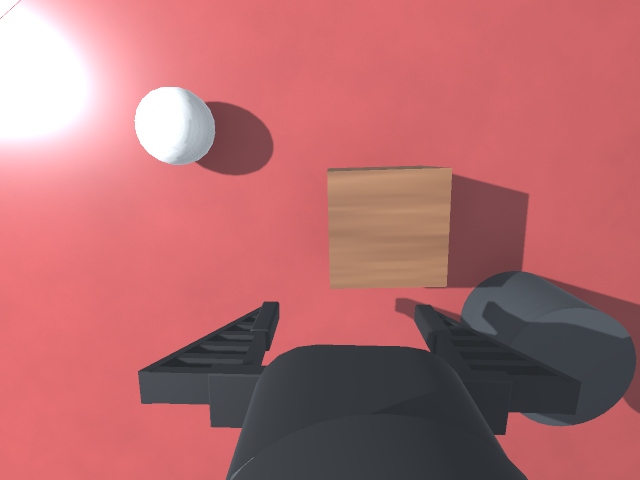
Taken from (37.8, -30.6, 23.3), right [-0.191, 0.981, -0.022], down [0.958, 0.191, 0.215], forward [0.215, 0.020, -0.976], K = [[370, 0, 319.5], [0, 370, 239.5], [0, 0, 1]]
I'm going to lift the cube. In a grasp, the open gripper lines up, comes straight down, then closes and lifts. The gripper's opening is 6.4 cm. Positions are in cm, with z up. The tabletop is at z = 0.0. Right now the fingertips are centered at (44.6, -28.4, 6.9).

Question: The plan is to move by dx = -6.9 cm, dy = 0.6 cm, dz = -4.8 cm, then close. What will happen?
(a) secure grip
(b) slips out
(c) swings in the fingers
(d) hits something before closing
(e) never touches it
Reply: a

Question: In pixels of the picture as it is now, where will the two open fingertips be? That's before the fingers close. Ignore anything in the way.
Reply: (321, 166) and (435, 167)

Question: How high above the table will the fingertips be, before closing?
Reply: 2.0 cm

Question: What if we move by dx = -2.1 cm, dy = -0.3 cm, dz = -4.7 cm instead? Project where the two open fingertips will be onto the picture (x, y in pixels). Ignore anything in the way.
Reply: (290, 244) and (399, 246)

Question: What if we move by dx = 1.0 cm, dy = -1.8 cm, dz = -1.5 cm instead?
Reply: (246, 309) and (369, 311)
